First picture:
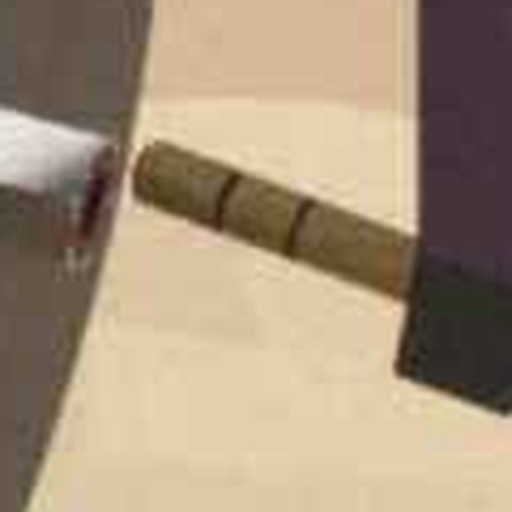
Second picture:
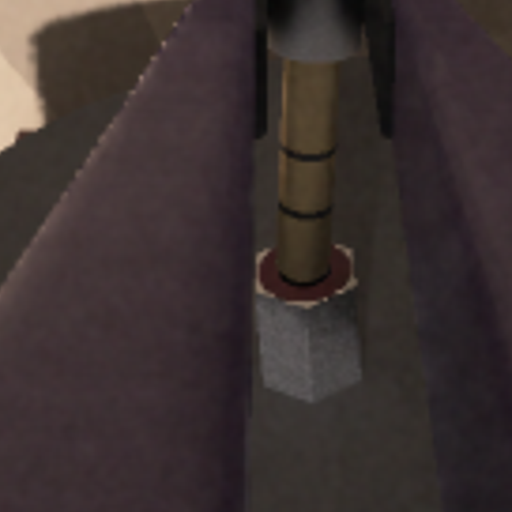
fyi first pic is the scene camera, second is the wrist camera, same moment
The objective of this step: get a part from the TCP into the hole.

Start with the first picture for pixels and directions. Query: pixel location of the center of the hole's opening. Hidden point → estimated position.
(93, 203)
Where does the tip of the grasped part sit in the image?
(140, 167)
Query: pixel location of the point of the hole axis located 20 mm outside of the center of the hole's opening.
(294, 262)
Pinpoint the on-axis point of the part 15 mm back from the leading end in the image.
(285, 222)
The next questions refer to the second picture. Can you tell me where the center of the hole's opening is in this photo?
(304, 270)
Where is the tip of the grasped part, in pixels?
(302, 270)
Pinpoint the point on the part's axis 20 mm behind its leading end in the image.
(309, 119)
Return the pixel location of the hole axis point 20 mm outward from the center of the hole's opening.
(294, 128)
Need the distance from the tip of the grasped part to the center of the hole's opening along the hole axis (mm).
4
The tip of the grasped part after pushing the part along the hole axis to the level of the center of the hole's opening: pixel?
(304, 298)
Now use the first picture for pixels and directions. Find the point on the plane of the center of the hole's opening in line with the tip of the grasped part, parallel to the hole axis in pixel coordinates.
(99, 156)
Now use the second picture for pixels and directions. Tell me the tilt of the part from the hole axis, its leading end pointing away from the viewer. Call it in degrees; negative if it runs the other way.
-1
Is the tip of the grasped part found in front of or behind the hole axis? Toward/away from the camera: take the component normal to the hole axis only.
In front
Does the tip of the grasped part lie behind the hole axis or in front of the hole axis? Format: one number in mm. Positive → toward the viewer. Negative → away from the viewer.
5
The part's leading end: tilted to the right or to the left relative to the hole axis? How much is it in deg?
6° left
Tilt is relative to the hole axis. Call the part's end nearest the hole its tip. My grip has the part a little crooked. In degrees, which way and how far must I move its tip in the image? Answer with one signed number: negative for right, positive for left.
-6°
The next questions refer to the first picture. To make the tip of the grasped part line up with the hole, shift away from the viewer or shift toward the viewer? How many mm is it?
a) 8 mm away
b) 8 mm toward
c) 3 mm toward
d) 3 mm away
d
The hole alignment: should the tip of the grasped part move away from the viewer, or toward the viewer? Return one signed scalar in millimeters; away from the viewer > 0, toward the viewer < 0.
3
